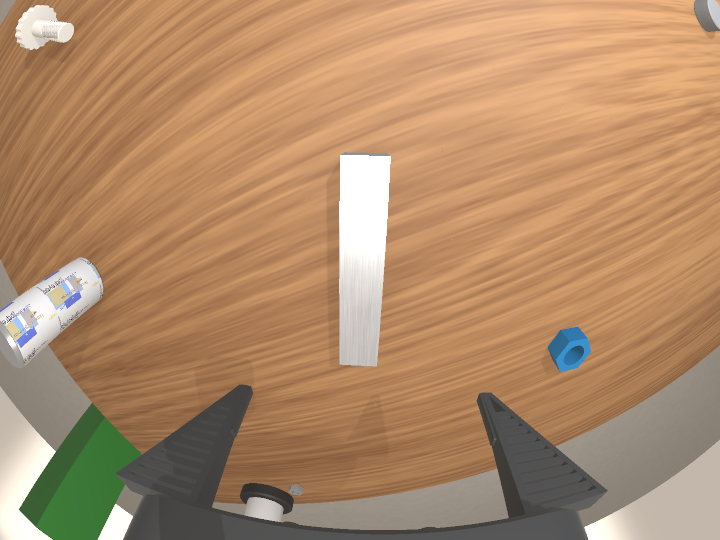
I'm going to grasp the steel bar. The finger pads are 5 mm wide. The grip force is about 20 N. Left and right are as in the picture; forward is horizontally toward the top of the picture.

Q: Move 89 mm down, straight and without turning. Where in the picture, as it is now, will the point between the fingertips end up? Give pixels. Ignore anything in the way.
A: [368, 297]

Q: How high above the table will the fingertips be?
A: 39 mm

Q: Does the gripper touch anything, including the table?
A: No

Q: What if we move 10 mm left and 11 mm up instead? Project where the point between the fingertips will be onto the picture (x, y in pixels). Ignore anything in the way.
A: [340, 417]

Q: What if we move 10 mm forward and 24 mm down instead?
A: [366, 346]

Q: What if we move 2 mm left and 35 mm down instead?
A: [362, 348]

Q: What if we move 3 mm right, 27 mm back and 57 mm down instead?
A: [372, 360]

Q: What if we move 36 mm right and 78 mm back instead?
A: [423, 479]

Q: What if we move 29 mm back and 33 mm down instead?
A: [366, 389]

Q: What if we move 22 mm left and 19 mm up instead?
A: [308, 430]
